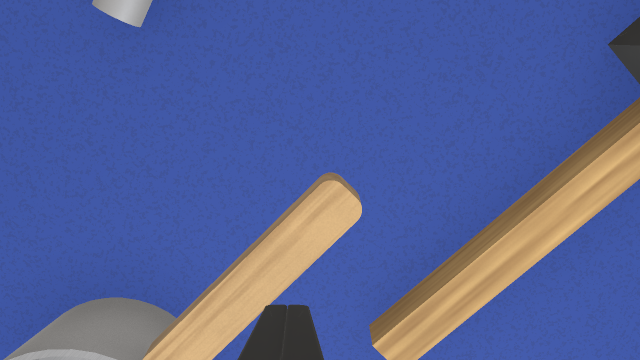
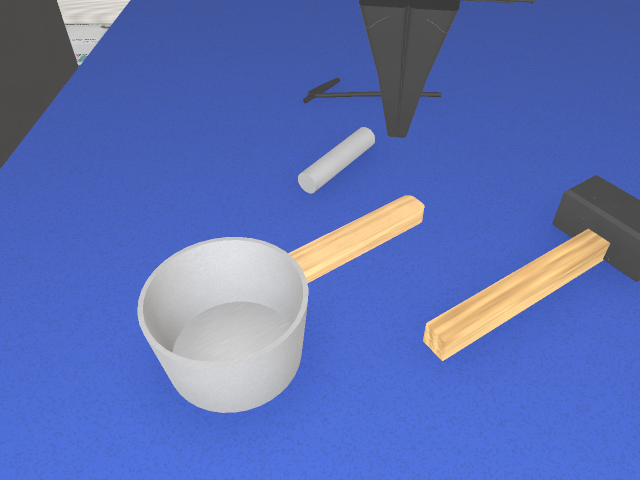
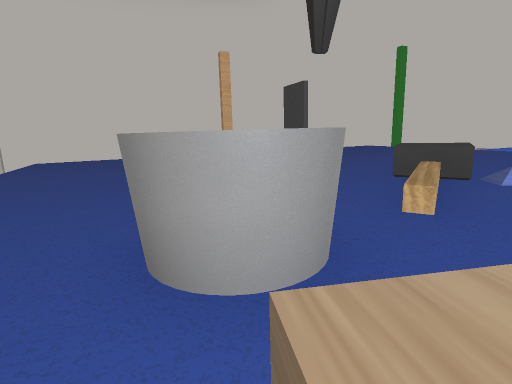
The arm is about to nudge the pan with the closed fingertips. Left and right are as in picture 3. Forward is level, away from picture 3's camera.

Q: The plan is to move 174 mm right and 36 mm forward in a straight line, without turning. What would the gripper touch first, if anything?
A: Nothing
